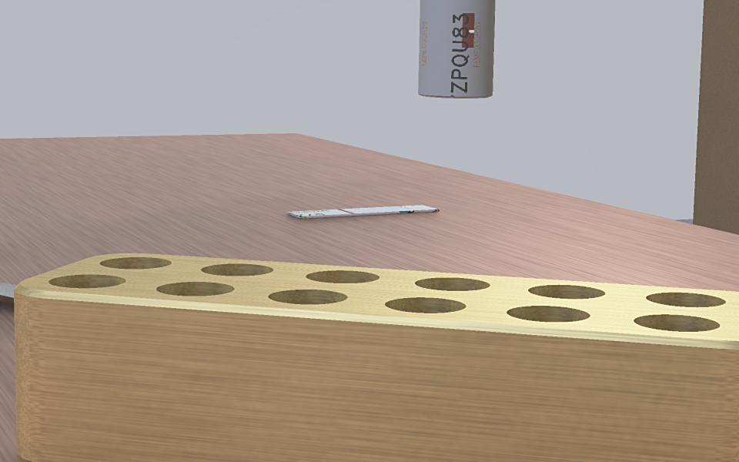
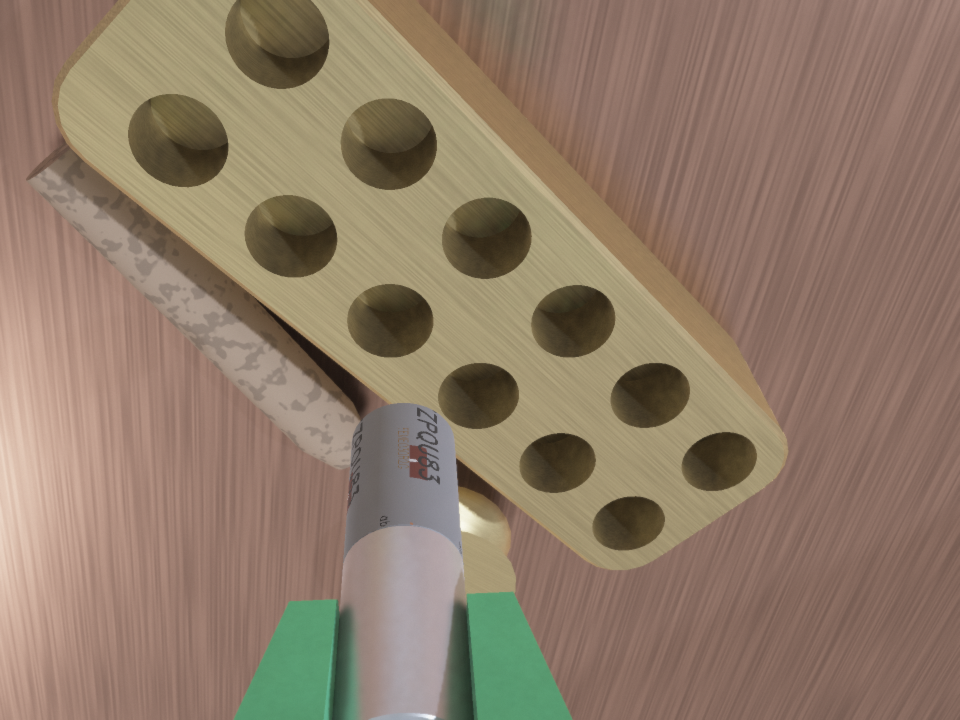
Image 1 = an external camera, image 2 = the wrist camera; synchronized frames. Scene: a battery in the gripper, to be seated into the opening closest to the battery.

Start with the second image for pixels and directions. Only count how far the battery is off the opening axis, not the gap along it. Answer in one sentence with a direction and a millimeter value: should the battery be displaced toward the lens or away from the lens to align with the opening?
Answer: It should be displaced 2.8 mm away from the lens.

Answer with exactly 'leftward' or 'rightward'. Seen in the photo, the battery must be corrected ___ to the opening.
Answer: leftward

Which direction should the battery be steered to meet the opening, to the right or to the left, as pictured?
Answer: It should be steered to the left.
